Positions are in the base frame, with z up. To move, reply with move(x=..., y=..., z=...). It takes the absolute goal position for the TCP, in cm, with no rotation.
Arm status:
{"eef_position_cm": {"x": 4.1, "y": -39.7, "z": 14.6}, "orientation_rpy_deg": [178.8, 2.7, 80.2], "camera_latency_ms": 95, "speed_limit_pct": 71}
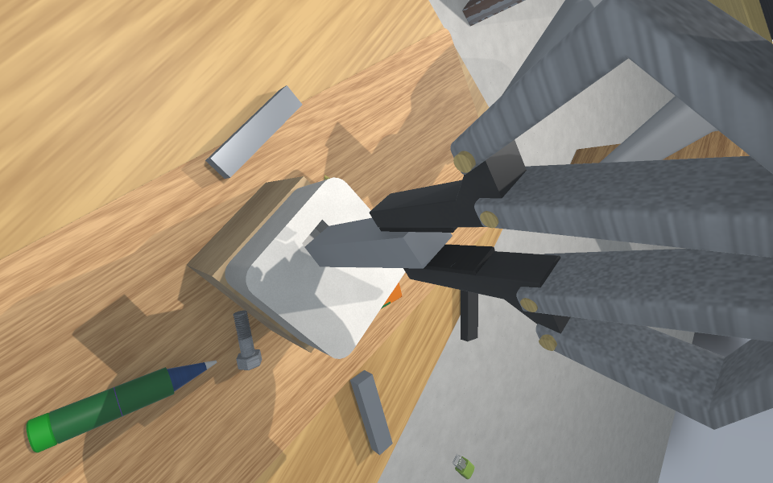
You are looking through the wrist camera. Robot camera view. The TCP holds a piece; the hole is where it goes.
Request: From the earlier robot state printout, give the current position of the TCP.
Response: {"x": 4.1, "y": -39.7, "z": 14.6}
